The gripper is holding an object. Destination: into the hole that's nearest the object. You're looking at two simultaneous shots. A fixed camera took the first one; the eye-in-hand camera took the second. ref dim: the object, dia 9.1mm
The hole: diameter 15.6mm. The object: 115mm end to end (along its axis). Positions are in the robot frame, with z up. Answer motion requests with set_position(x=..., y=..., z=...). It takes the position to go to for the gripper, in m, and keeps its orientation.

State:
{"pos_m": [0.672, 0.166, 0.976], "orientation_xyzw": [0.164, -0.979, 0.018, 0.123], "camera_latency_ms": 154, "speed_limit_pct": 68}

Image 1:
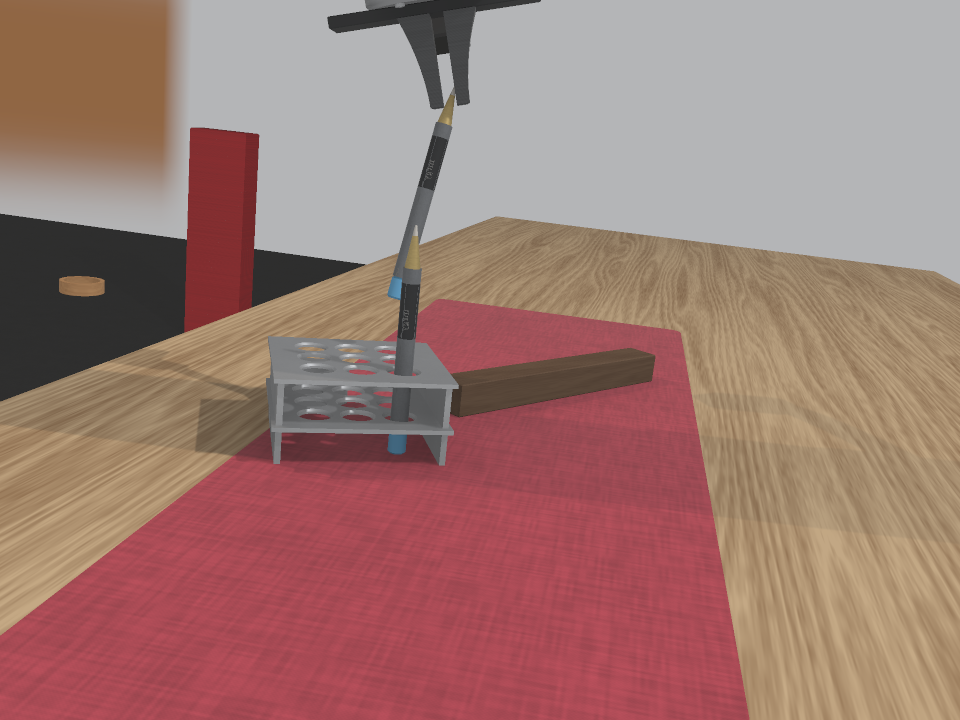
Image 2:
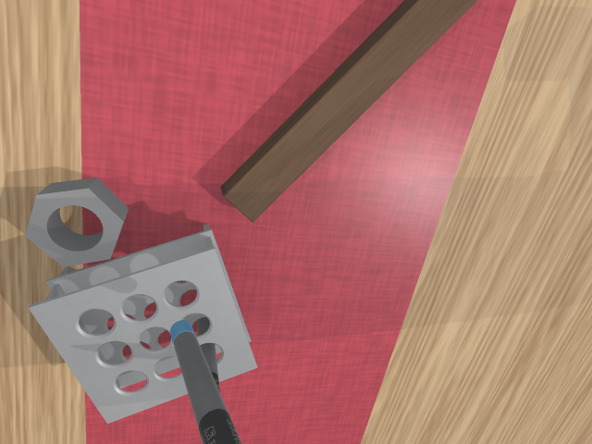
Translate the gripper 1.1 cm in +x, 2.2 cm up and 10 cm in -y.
set_position(x=0.683, y=0.066, z=0.998)
